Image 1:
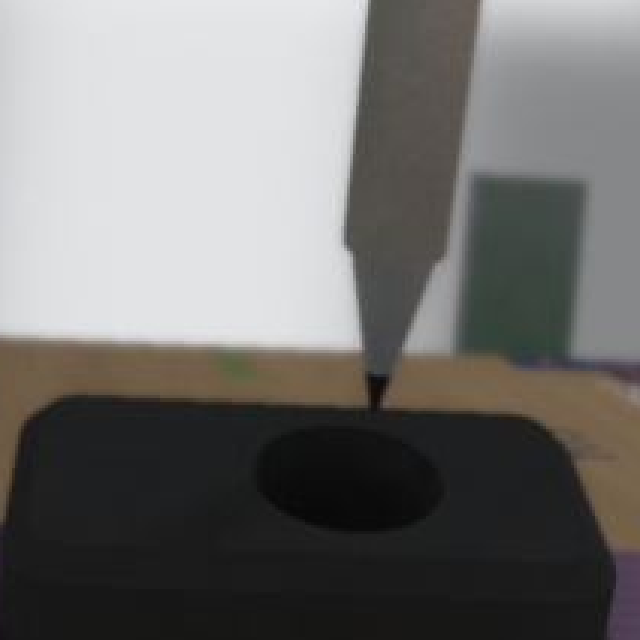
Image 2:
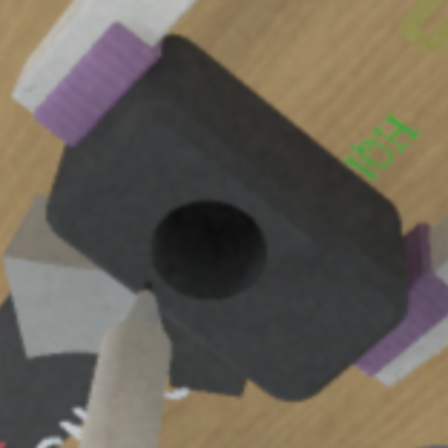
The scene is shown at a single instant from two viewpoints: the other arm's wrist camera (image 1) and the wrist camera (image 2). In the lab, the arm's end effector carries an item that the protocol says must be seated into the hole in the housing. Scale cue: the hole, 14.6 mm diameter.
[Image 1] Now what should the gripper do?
Shift the item 8.5 mm nearer to the camera. Then push it straight in.
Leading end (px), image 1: (374, 408)
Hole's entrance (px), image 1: (347, 476)
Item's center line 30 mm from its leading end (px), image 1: (418, 56)
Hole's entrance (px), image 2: (208, 251)
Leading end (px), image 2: (148, 283)
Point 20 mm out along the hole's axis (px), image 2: (198, 339)
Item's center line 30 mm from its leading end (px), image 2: (122, 425)
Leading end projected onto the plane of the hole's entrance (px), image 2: (149, 278)
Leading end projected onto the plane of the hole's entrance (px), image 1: (373, 420)

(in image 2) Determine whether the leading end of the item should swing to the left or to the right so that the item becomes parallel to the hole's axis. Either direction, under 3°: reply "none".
none
